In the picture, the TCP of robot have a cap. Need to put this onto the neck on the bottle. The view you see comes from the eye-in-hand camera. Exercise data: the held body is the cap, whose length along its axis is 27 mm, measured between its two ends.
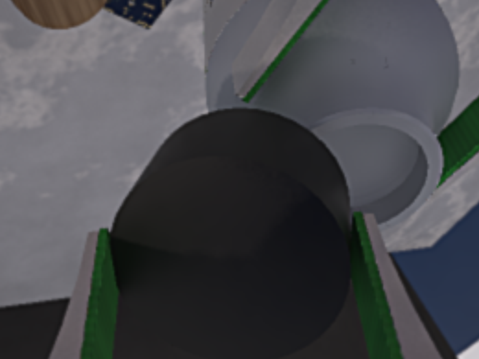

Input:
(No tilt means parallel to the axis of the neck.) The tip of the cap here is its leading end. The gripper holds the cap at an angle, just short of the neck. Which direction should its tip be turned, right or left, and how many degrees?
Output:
Left, 8.1 degrees
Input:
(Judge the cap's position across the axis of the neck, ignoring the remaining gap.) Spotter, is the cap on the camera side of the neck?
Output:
Yes
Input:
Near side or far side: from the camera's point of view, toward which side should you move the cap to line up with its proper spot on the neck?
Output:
Far side
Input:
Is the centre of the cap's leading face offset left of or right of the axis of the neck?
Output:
Left
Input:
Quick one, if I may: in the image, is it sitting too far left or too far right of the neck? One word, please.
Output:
left
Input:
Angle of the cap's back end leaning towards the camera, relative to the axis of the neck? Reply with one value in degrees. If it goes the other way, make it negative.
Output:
18.1
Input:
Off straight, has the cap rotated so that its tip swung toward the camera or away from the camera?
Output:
Away from the camera
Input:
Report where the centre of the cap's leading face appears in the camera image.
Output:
(245, 206)
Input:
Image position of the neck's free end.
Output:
(356, 181)
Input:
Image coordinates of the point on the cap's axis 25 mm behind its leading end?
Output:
(228, 264)
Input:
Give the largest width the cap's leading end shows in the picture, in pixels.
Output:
206 px
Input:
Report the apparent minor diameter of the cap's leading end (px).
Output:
180 px
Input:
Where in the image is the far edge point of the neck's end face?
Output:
(361, 237)
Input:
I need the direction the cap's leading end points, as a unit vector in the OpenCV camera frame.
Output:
[0.16, -0.48, 0.86]
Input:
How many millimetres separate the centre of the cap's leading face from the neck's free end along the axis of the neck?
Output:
8.2 mm
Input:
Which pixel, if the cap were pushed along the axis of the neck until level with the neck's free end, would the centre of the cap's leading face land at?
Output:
(243, 182)
